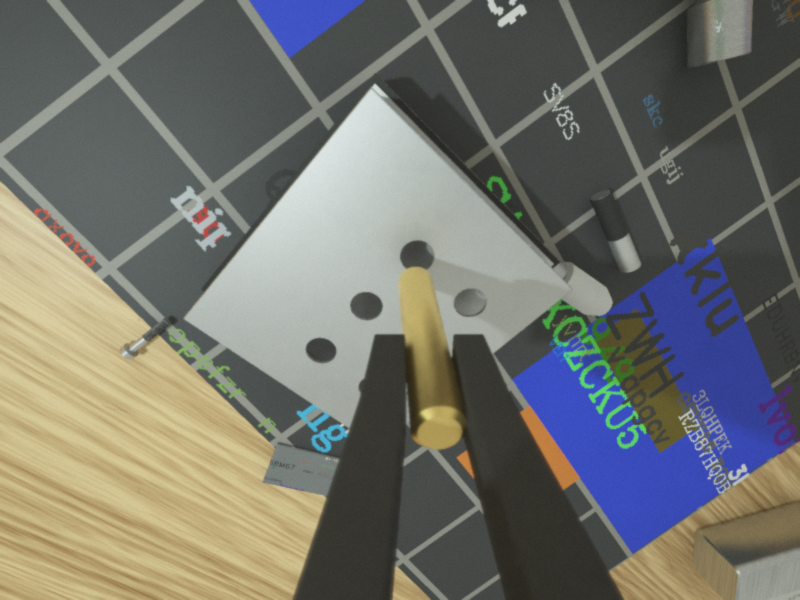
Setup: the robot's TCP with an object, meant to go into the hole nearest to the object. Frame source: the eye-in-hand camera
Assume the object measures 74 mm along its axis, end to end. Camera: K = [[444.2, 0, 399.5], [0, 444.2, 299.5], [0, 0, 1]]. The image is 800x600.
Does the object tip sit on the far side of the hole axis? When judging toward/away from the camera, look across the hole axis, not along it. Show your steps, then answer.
Tip at (414,280), hole at (417,256)
Gap along the axis ≈ 12.5 mm
Pushed straight in, it lands at (413,266)
Its miss has a component of 9.9 px away from the camera
Scale that way ≈ 2.42 px/mm
Offset = 9.9 / 2.42 = 4.1 mm
Final answer: yes
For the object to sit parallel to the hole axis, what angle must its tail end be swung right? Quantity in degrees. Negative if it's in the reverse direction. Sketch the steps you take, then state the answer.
Tip at (414,280)
50 mm back along its center line: (428,364)
If it were straight, that would be at (420,364)
The difference has a component of 7.8 px right
At about 3.87 px/mm, that's 7.8 / 3.87 = 2.0 mm
Its tail end leans asin(2.0 / 50) = 2° that way, so its tip points left
Final answer: -2
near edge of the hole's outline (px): (416,240)
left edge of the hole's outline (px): (400,258)
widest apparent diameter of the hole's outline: 35 px
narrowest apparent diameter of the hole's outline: 32 px
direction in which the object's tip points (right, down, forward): [-0.04, -0.47, 0.88]
